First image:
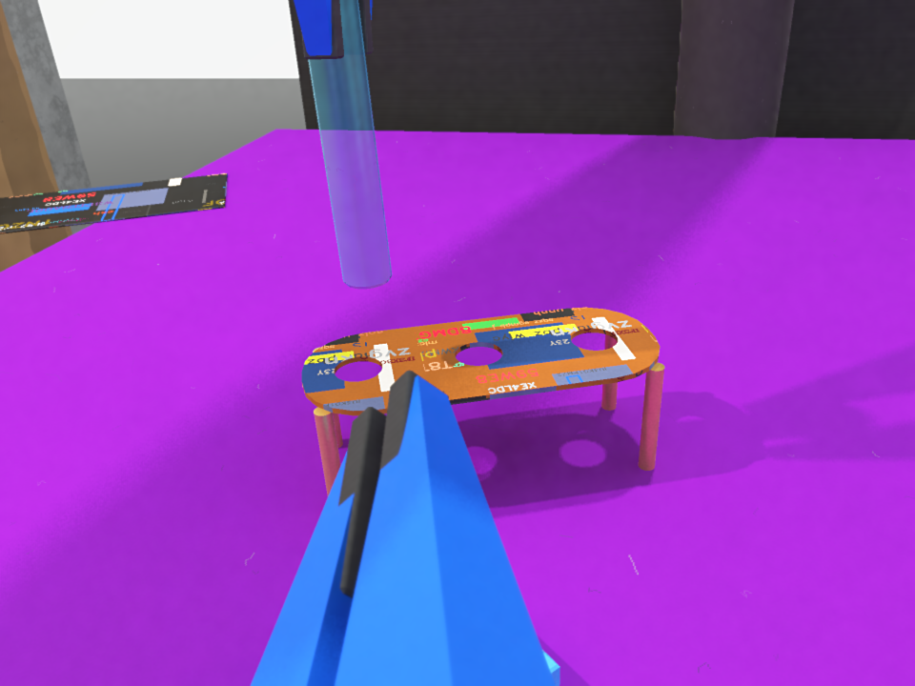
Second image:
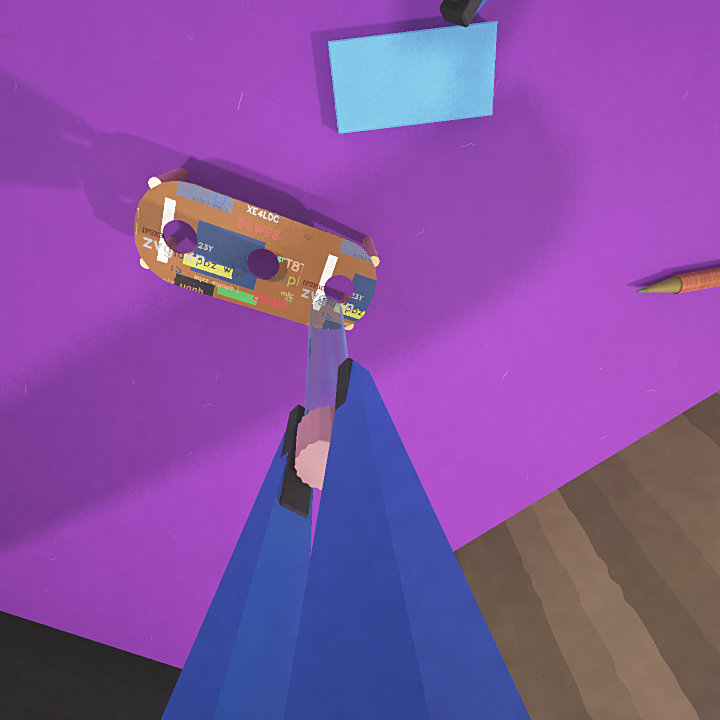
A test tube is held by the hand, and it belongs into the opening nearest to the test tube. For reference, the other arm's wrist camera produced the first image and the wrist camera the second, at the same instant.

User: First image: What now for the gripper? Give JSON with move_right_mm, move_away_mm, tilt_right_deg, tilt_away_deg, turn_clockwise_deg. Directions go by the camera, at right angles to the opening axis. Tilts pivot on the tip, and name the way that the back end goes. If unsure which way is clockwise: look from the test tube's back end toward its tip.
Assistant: {"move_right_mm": -5.6, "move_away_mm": -1.5, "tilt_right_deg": 1, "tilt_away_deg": 0, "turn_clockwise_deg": 0}
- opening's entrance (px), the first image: (358, 368)
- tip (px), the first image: (368, 279)
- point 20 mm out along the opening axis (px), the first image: (350, 306)
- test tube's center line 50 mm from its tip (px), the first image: (341, 90)
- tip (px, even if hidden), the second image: (326, 312)
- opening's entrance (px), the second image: (339, 289)
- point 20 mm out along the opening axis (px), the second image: (340, 306)
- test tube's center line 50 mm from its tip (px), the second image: (328, 383)
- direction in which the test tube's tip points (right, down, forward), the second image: [-0.09, -0.52, 0.85]
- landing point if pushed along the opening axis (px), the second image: (326, 288)
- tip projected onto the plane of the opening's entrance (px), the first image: (377, 363)
